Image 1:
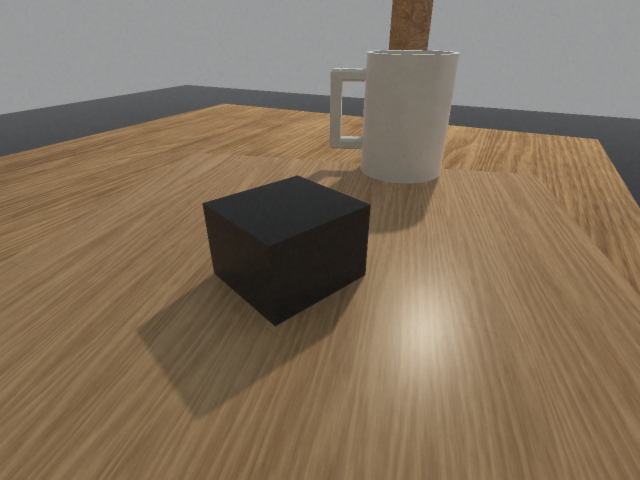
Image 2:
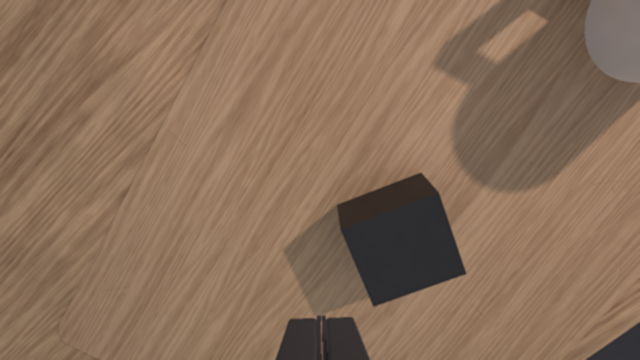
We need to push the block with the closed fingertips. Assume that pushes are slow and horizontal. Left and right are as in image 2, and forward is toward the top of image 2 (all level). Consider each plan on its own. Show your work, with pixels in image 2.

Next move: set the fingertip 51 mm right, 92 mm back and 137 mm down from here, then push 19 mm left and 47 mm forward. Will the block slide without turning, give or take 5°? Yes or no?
Center of mass: (398, 237)
Path: (397, 319) to (370, 252)
Looking along the push, its line passes 19 mm left of the center of mass.
Pushing on the left turns it clockwise.
Answer: No

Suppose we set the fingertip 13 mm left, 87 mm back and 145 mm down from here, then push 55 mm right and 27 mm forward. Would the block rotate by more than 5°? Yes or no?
Center of mass: (398, 237)
Path: (297, 305) to (383, 267)
Looking along the push, its line passes 19 mm right of the center of mass.
Pushing on the right turns it counterclockwise.
Answer: Yes

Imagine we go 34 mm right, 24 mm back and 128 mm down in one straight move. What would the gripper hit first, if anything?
Path of the gripper's tip: (321, 340) to (377, 225)
Height above the table: 158 mm to 29 mm
After 126 mm, a finger hits the block at (376, 241).
Answer: The block

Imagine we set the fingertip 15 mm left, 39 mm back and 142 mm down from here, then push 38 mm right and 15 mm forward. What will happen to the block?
Center of mass: (398, 237)
Path: (292, 240) to (355, 216)
Looking along the push, its line passes 20 mm left of the center of mass.
Pushing on the left turns it clockwise.
Answer: It slides, and turns clockwise by about 20° (seen from above).

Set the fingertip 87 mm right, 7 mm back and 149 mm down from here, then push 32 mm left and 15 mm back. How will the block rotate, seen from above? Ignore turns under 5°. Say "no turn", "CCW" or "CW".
Center of mass: (398, 237)
Path: (462, 186) to (408, 209)
Looking along the push, its line passes 9 mm right of the center of mass.
Pushing on the right turns it counterclockwise.
Answer: CCW

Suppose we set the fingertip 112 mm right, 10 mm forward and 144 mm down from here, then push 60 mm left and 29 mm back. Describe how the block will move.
Center of mass: (398, 237)
Path: (510, 161) to (403, 208)
Looking along the push, its line passes 13 mm right of the center of mass.
Pushing on the right turns it counterclockwise.
Answer: It slides, and turns counterclockwise by about 20° (seen from above).
